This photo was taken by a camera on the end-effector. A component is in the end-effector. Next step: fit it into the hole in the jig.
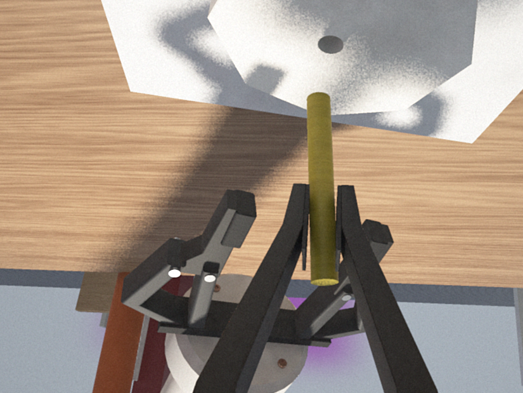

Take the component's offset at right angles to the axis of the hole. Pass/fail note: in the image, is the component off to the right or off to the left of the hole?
Off to the left
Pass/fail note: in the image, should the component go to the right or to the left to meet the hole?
To the right
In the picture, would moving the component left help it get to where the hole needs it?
No
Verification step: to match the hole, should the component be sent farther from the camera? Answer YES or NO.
NO
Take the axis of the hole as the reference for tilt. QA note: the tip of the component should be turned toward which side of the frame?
Right
